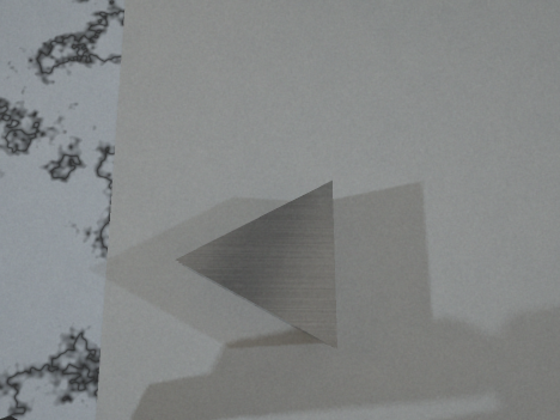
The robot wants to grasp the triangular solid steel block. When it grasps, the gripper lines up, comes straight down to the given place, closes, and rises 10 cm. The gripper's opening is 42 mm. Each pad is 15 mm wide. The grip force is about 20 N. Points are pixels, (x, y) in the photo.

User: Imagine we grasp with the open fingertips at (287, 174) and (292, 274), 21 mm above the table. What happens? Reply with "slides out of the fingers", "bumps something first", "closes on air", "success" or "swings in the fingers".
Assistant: bumps something first
